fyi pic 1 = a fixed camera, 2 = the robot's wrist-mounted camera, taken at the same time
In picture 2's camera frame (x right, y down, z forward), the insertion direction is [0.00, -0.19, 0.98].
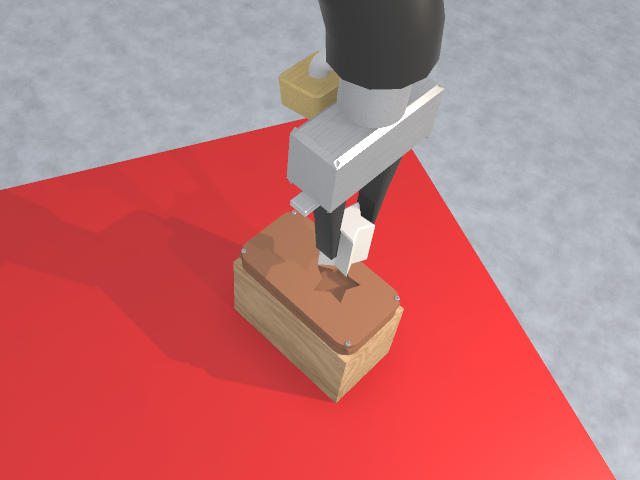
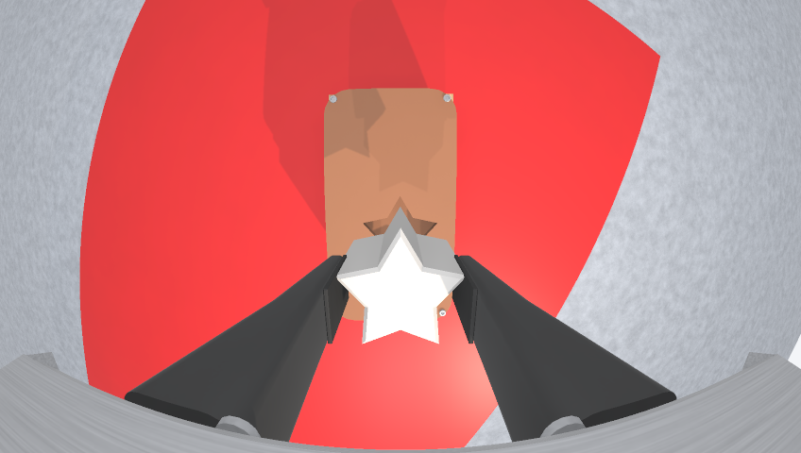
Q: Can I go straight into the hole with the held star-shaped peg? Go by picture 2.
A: Yes. It's lined up and straight, so guide it straight in.
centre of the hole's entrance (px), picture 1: [335, 281]
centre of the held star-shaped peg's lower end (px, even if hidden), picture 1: [340, 255]
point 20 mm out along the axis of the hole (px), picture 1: [338, 268]
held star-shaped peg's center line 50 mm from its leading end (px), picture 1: [347, 220]
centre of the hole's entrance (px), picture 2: [400, 235]
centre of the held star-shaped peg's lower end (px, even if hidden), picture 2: [400, 254]
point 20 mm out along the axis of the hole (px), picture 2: [400, 243]
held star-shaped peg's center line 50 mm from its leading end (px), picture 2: [400, 297]
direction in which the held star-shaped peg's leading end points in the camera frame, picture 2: [0.00, -0.19, 0.98]
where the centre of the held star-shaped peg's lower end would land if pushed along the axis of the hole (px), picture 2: [400, 235]
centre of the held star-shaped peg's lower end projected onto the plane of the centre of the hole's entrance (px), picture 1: [335, 280]
